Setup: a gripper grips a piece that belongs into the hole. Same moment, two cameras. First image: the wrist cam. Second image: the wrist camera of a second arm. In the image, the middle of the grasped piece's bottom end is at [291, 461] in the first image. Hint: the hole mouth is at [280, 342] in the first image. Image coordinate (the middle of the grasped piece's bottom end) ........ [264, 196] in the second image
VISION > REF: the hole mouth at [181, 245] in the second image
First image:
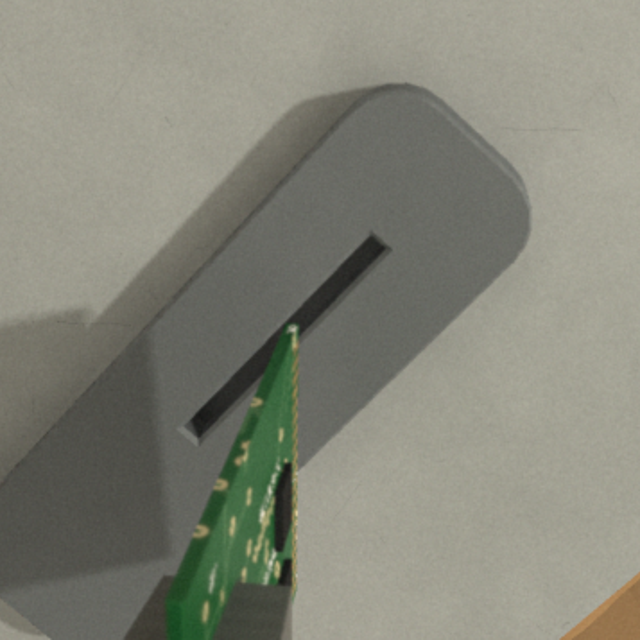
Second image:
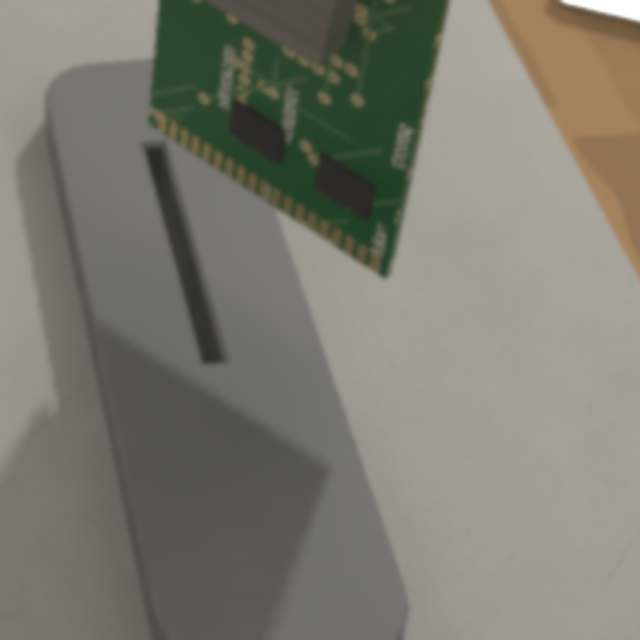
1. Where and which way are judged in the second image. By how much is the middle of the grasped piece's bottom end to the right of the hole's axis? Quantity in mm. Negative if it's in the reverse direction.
+11.2

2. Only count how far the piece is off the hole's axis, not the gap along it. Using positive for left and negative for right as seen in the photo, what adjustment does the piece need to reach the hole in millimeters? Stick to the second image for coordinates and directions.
+11.2 mm

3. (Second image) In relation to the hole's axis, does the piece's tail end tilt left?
No

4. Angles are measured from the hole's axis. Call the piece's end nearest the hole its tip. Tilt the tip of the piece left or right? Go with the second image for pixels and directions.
Right

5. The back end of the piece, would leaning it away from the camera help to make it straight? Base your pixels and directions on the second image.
Yes

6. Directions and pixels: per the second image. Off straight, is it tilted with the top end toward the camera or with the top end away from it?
Top toward

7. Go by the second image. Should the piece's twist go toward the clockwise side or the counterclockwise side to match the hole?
clockwise

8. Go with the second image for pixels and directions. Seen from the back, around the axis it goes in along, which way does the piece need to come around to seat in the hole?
Clockwise

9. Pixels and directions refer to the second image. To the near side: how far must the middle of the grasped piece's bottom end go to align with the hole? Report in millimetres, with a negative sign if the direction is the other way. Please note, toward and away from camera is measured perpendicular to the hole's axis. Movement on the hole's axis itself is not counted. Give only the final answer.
-2.3
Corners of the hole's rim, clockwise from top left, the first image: [370, 235], [385, 250], [197, 441], [182, 428]
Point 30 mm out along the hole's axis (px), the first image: [241, 437]
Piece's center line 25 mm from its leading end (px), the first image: [253, 576]
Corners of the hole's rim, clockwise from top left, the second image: [143, 145], [162, 143], [224, 359], [203, 361]
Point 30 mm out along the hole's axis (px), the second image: [191, 101]
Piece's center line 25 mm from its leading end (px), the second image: [281, 74]
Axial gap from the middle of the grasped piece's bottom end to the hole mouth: 15.4 mm
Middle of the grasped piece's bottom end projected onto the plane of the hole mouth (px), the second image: [256, 268]
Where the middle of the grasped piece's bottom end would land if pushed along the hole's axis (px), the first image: [307, 410]
